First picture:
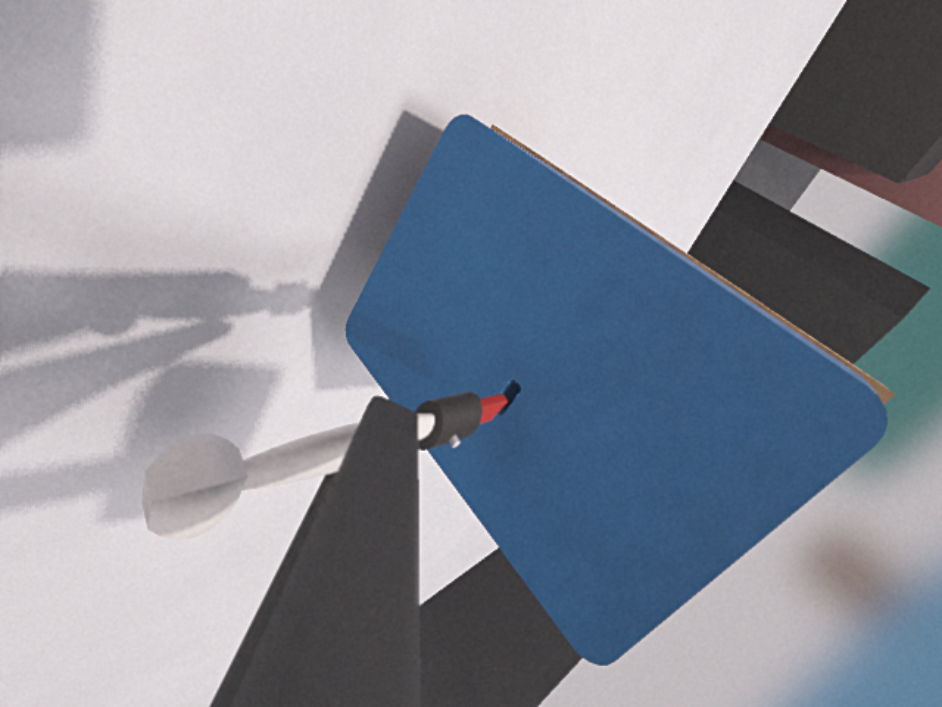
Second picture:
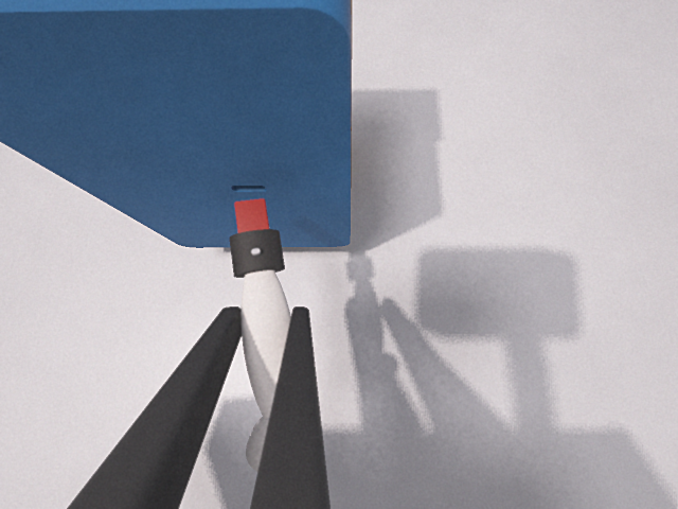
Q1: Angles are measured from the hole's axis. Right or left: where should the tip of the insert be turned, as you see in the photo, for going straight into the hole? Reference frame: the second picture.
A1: right

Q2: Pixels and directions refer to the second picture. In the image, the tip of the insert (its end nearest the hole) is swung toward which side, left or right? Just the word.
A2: left

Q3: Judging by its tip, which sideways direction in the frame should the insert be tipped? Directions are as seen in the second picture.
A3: Right

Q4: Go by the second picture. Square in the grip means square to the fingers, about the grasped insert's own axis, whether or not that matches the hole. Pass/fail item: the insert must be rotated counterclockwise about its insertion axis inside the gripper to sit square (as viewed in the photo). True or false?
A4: True

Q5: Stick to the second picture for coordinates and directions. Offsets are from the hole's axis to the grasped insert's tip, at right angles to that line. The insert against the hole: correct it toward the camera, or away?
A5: away

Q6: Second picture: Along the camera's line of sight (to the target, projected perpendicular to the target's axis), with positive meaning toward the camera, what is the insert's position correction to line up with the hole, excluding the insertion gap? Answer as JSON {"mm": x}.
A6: {"mm": -1.5}

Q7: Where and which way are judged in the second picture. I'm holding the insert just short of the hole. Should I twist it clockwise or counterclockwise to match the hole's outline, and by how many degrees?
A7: Counterclockwise, 10 degrees.

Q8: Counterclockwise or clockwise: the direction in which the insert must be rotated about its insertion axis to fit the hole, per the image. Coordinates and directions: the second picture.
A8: counterclockwise

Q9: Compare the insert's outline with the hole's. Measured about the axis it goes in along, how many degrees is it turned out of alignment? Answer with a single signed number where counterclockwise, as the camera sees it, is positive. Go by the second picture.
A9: -10 degrees
